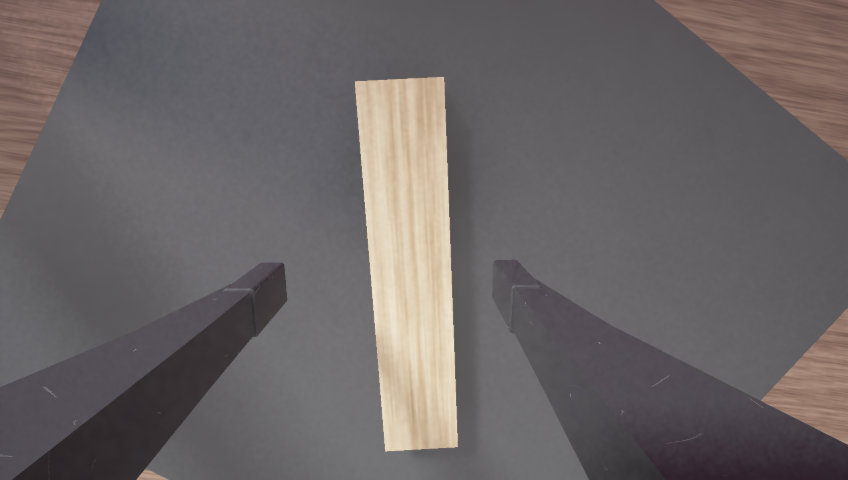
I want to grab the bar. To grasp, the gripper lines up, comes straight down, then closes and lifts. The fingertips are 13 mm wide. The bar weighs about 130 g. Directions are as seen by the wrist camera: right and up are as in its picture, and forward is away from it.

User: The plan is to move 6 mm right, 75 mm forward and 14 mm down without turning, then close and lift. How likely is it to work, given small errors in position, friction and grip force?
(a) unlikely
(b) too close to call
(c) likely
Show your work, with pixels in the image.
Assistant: Open fingertips: (342, 292) and (480, 291)
Their height above the table: 9 mm
Way in: clear.
The fingers overlap it by 19 mm from their tips.
Width at the pads: 40 mm
Once gripped, the pads press on it head-on.
Weight: about 130 g
Center of mass: (411, 275), 12 mm horizontally from the middle of where it's gripped
The pads can hold that.
Answer: c
